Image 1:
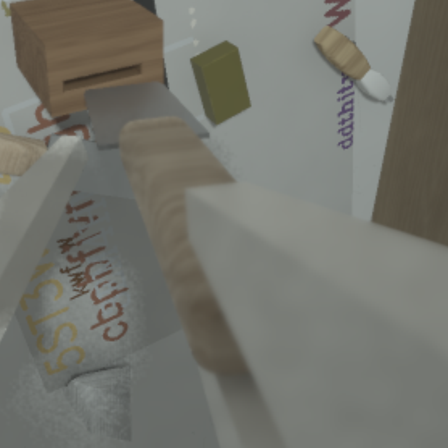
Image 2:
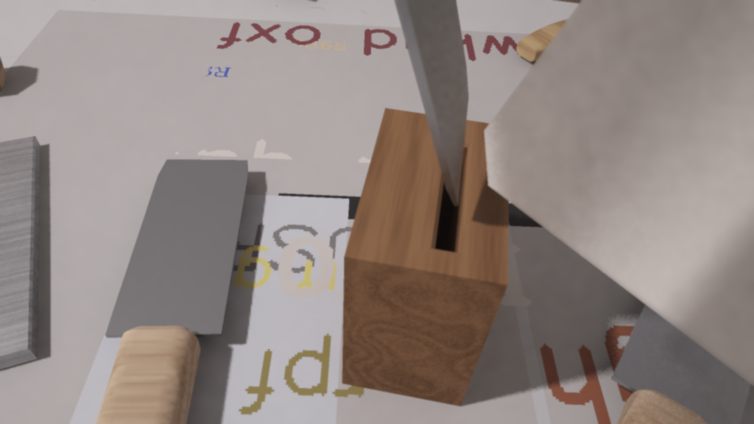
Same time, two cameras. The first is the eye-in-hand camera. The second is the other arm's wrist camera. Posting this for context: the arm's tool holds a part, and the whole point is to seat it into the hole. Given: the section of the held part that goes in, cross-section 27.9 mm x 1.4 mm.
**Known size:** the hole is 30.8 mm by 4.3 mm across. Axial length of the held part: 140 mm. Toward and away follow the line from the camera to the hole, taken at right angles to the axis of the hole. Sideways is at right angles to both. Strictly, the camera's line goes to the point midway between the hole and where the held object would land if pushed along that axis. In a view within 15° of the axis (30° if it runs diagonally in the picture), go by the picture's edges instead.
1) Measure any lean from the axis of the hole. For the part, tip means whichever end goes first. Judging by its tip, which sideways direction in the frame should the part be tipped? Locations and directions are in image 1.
Left
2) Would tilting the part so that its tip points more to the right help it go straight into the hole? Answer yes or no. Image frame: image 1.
no
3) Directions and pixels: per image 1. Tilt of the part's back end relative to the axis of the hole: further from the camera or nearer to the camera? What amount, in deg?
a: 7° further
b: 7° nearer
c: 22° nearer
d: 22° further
c
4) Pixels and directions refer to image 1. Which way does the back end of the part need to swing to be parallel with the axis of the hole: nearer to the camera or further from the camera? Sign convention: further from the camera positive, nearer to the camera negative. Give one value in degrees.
22
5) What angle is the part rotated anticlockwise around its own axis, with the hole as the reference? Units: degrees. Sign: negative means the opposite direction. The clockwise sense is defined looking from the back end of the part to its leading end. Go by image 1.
0
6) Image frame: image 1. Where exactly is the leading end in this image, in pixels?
(121, 86)
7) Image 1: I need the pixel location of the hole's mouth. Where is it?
(103, 78)
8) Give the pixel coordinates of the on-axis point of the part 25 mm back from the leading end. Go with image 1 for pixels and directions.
(131, 103)
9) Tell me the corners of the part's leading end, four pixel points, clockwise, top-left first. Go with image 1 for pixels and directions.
(86, 89), (155, 81), (156, 83), (86, 91)
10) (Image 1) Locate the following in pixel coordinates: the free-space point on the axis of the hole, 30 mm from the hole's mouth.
(139, 115)
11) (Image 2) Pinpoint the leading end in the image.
(462, 148)
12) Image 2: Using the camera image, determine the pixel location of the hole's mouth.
(453, 190)
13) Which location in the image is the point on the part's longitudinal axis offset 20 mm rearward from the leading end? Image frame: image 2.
(447, 79)
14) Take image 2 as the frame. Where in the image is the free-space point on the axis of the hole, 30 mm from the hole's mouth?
(481, 60)
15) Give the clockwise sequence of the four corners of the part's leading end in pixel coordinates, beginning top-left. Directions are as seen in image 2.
(465, 98), (468, 98), (458, 204), (454, 204)
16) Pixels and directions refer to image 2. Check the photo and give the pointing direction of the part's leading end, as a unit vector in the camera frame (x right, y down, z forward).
[0.25, 0.48, 0.84]
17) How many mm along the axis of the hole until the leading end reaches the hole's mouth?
8.7 mm
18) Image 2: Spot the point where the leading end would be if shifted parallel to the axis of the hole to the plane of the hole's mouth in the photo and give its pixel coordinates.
(455, 180)
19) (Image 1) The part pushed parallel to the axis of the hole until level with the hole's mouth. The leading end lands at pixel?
(111, 76)
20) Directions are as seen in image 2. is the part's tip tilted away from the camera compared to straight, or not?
yes
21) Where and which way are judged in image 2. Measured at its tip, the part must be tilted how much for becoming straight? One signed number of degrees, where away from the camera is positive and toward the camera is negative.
-17°
